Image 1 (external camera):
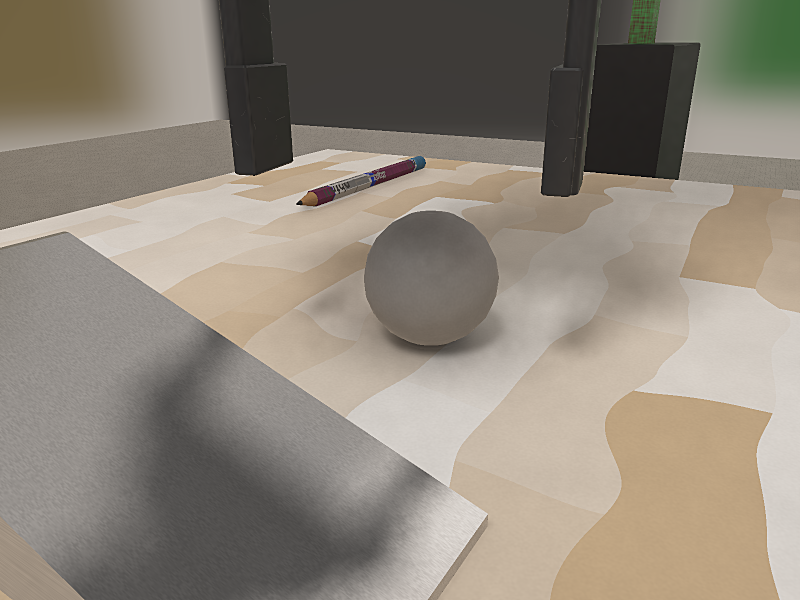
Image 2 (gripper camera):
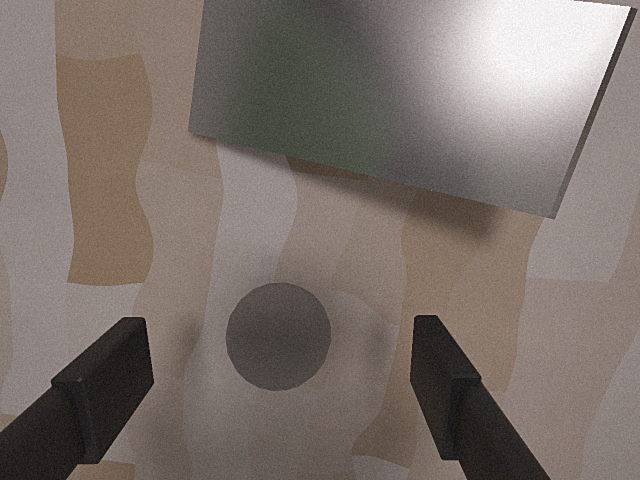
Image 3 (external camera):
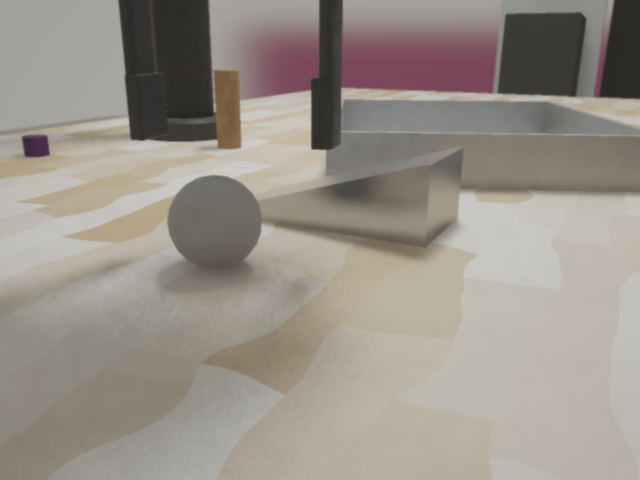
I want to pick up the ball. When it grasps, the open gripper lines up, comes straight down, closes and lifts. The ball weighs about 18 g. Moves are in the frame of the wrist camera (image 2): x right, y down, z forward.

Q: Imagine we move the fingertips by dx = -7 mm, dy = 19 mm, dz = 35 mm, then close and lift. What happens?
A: It's held firmly, and lifts cleanly.
